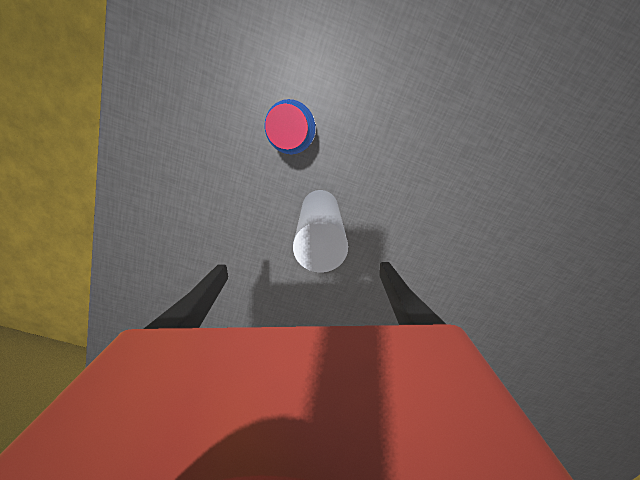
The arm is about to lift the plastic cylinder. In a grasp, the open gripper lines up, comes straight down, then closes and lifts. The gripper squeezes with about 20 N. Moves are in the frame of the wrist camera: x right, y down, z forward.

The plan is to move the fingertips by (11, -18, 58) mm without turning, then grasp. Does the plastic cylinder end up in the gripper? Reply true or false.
true
